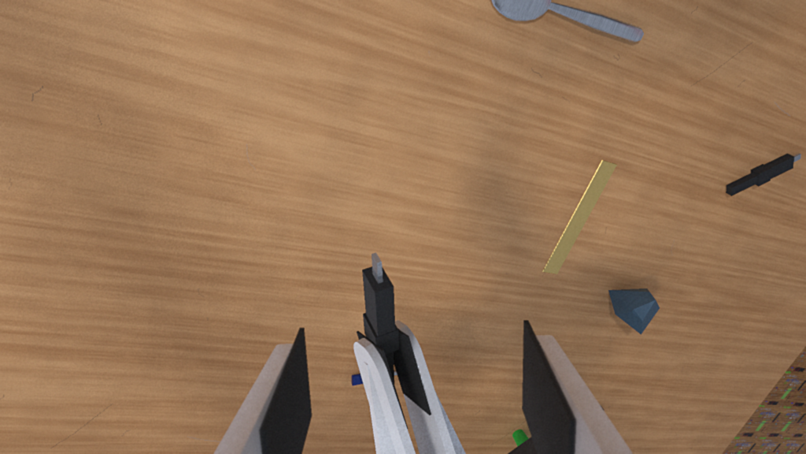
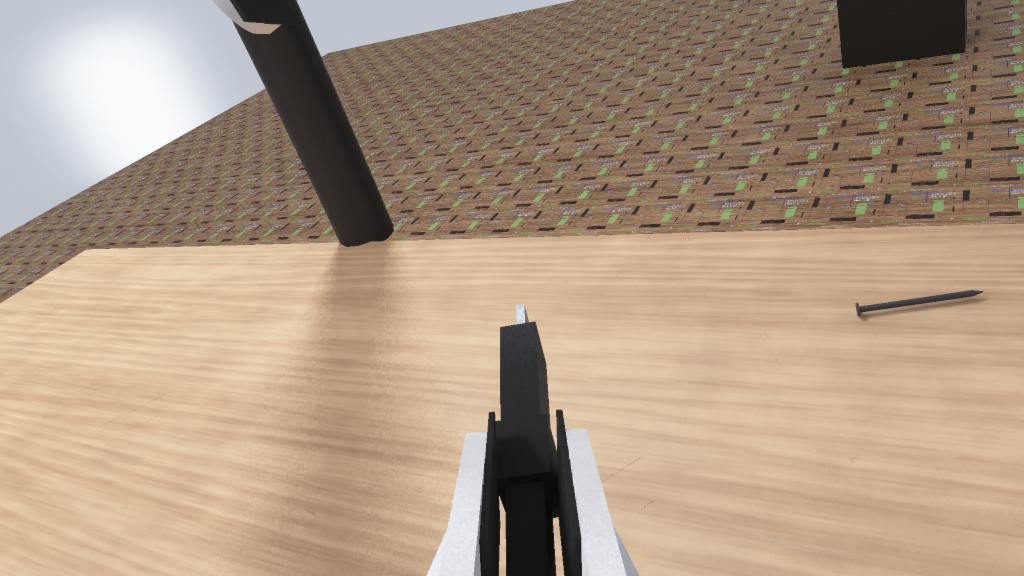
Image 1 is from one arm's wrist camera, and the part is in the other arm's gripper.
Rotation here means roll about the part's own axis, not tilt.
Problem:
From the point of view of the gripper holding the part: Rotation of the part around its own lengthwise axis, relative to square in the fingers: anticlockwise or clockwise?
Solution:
anticlockwise
